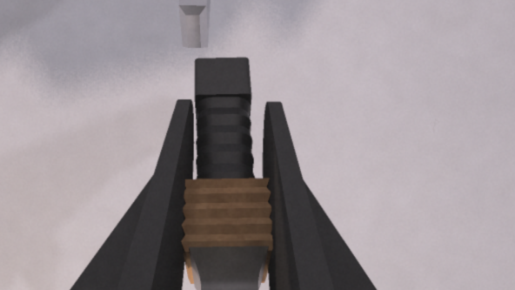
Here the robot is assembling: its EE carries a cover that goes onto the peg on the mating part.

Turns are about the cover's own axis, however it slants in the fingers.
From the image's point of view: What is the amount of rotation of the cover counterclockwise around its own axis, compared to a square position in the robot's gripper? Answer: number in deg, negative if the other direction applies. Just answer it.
0
